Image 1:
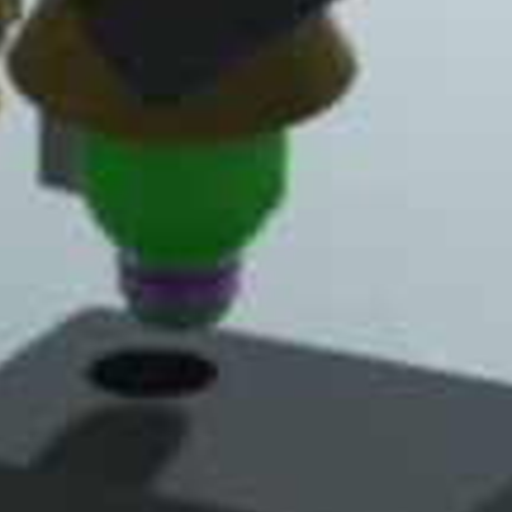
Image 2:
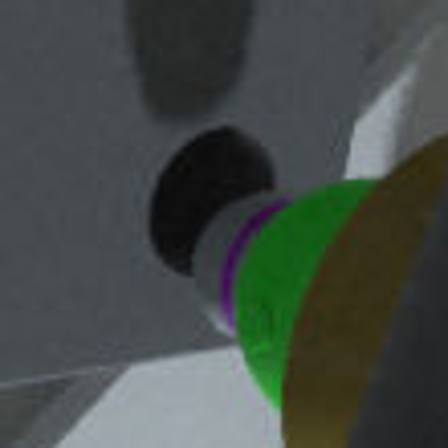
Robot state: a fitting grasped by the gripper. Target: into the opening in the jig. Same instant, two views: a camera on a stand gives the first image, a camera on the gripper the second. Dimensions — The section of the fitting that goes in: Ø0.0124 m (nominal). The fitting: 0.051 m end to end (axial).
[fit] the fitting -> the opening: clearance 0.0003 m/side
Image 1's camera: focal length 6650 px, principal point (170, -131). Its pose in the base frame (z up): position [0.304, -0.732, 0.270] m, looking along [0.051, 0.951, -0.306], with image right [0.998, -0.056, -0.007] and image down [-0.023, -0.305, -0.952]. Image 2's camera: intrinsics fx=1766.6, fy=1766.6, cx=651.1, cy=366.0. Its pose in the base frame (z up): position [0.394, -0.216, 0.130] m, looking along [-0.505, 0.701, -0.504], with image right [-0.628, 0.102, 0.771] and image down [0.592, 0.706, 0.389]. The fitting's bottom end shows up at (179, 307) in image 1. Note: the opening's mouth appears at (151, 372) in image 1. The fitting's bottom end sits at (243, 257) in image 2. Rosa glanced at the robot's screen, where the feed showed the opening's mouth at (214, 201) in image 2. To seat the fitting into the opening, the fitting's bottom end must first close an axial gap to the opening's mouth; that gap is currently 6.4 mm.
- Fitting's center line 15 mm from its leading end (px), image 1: (180, 171)
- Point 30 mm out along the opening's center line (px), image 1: (149, 84)
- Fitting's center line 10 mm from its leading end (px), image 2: (322, 291)
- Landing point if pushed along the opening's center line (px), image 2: (192, 229)
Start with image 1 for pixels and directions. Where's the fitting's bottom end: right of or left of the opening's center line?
Right
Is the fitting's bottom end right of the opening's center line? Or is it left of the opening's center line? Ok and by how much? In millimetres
2.7 mm right
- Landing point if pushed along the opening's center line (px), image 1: (179, 368)
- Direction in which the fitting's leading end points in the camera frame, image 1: [-0.01, 0.90, 0.43]
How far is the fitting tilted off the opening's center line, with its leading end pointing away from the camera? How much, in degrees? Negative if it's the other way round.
8
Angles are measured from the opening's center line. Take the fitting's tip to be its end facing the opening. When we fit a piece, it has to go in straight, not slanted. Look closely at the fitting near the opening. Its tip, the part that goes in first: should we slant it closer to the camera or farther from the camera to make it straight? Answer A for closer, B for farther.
A
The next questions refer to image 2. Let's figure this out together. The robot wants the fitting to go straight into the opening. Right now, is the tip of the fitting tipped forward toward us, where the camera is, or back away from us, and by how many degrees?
Back away from us, 7 degrees.
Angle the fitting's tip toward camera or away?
toward
